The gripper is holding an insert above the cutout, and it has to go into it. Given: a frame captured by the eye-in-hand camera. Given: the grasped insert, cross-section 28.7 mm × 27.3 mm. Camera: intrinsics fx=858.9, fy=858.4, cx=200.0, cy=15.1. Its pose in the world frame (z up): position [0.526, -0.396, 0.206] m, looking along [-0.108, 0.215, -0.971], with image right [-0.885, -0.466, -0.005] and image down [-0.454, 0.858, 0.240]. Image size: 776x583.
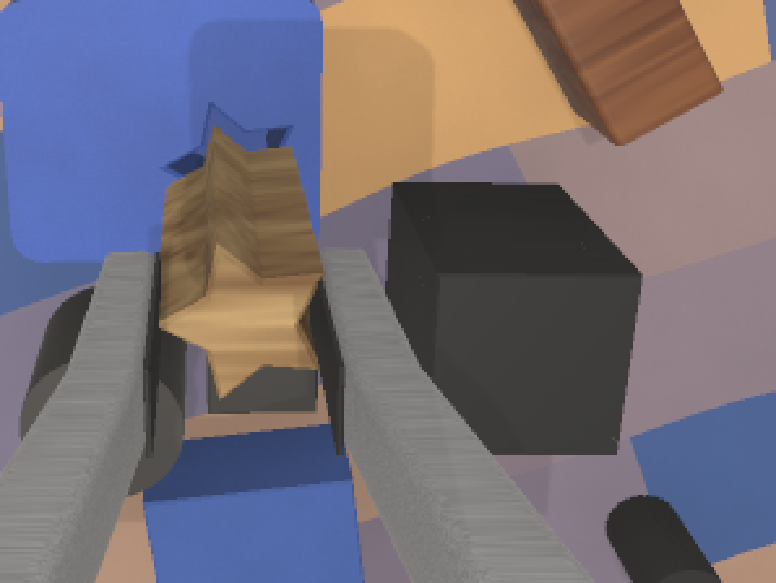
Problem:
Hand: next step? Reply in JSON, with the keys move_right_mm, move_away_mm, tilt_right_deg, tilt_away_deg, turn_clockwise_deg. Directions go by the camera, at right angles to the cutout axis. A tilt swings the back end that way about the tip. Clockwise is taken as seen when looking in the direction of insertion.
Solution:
{"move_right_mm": 0.0, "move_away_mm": 0.0, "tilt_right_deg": 0, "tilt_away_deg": -1, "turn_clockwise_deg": 0}
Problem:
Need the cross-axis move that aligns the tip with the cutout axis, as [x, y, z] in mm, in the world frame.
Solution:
[0.0, 0.1, 0.0]
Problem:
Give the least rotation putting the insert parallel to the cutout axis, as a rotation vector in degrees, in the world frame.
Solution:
[0, 0, 0]
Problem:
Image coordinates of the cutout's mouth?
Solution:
[233, 167]
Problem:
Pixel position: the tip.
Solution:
[235, 183]
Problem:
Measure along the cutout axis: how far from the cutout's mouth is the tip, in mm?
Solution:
8.9 mm
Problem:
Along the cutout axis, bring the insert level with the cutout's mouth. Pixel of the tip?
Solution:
[234, 167]
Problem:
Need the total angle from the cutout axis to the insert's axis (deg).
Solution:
1 degree
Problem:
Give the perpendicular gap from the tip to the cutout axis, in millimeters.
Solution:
0.1 mm
